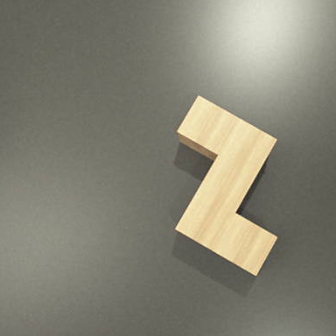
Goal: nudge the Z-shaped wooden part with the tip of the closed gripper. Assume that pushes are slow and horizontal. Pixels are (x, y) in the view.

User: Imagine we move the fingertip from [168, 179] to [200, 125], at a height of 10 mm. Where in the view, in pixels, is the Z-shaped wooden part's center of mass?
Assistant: [225, 186]

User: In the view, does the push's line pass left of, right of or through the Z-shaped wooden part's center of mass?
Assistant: Left of it

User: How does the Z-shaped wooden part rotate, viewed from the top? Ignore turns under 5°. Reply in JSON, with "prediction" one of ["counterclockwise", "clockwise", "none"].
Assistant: {"prediction": "clockwise"}
